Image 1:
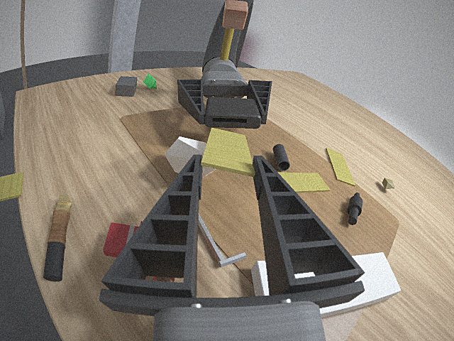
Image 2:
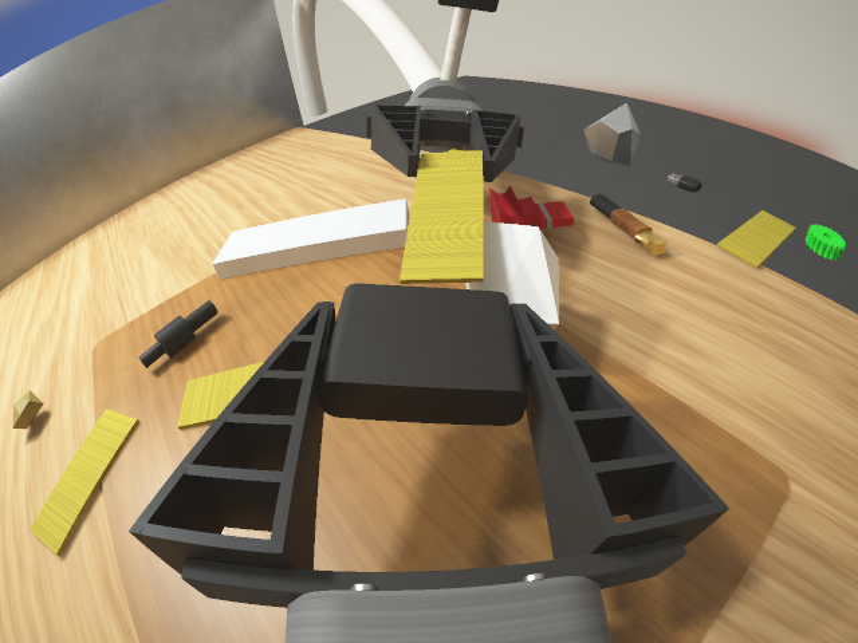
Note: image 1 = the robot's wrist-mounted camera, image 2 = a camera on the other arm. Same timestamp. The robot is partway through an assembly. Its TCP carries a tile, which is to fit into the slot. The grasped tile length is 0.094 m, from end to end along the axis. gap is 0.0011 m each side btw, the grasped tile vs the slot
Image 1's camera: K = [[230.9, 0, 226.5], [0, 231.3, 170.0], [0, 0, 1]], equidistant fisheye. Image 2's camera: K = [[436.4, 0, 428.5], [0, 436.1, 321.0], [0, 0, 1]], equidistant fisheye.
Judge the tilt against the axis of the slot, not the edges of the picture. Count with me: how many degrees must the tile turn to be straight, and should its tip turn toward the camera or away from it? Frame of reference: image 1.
16 degrees, toward the camera.

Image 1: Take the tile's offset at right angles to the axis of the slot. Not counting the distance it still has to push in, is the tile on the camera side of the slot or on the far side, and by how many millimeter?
On the far side, 4.2 mm.

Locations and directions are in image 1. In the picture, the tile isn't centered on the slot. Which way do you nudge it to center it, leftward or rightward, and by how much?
Rightward, 2.4 mm

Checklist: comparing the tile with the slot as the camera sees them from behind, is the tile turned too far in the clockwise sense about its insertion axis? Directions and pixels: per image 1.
Yes

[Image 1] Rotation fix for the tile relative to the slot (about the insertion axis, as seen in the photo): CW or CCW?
CCW

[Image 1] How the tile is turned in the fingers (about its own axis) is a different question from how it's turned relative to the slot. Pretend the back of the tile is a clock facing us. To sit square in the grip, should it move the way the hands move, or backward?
It should move backward, 11°.

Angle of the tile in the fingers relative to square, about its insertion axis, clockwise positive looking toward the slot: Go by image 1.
+11°

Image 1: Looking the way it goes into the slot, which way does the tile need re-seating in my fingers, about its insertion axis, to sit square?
Counterclockwise
